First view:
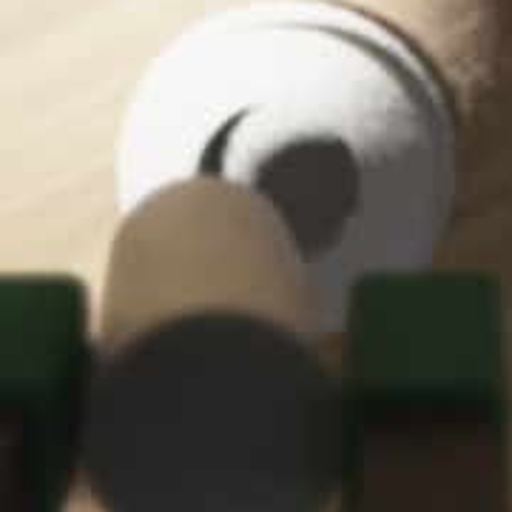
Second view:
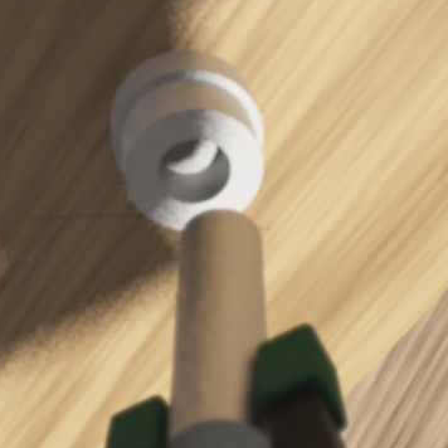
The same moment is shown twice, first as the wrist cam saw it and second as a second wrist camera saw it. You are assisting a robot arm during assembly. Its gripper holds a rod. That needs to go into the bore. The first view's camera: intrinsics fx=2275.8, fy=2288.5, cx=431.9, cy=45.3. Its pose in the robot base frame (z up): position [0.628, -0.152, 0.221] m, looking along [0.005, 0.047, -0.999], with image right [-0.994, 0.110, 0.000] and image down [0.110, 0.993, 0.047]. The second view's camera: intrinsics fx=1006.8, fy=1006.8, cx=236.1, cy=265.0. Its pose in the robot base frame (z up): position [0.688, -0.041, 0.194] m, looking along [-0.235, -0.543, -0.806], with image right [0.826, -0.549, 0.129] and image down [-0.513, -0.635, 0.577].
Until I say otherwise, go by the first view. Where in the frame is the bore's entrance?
[276, 185]

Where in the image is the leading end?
[202, 269]

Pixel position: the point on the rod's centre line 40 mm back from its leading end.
[212, 399]

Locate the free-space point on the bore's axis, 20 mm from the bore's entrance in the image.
[259, 212]

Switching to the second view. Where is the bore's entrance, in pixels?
[194, 172]

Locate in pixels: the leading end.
[220, 242]

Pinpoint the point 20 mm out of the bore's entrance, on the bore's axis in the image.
[205, 227]

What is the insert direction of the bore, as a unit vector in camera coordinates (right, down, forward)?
[-0.13, -0.58, 0.81]

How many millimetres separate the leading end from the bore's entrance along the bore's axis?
31.0 mm

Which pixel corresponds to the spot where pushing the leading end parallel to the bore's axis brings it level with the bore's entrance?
[202, 153]

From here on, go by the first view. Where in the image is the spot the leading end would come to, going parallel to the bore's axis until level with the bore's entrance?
[238, 217]

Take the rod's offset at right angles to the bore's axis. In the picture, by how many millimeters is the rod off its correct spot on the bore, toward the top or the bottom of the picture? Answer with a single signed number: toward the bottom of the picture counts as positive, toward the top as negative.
+2.9 mm

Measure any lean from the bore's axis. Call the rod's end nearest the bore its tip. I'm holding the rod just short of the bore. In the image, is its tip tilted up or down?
Up

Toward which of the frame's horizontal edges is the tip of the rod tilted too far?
Toward the top edge

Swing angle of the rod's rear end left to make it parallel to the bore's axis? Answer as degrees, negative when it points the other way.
7

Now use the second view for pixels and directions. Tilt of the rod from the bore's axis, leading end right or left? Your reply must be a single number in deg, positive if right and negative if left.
7

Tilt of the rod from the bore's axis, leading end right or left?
right
